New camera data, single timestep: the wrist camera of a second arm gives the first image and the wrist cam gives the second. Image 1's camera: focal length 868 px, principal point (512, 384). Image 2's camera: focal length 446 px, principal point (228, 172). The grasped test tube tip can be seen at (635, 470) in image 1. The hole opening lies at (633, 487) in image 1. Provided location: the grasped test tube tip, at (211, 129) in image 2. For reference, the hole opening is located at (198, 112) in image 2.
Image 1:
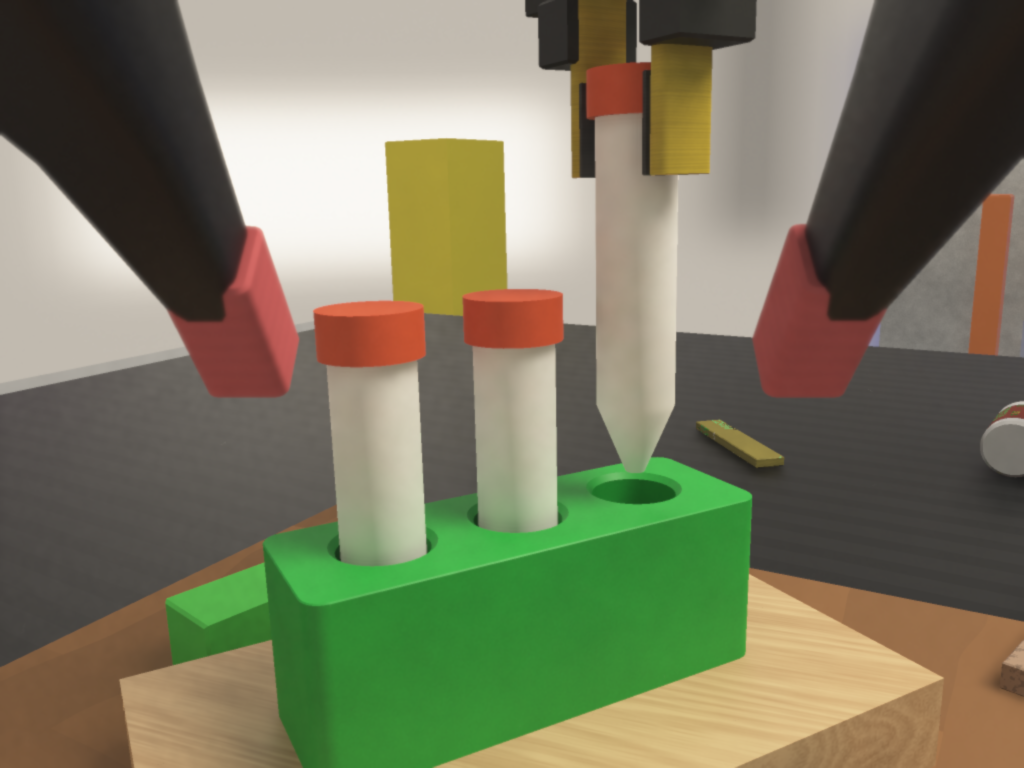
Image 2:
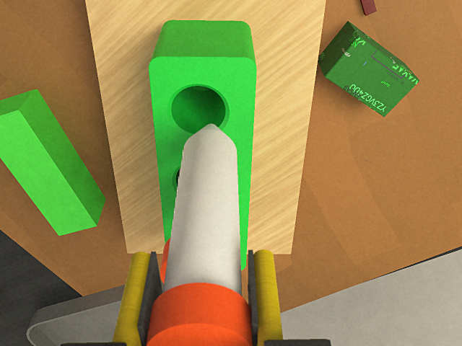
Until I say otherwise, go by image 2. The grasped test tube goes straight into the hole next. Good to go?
Not yet. Shift the grasped test tube 7 mm left and 4 mm towards the camera. Then push it straight in.
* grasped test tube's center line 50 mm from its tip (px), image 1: (635, 319)
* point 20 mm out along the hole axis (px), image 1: (634, 430)
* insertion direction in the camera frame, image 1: [0.02, 0.97, 0.23]
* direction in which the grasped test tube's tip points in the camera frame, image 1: [0.03, 0.97, 0.22]
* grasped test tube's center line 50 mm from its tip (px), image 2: (208, 190)
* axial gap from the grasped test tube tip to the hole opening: 9 mm
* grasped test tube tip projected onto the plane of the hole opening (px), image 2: (211, 120)
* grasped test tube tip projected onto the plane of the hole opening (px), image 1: (634, 495)
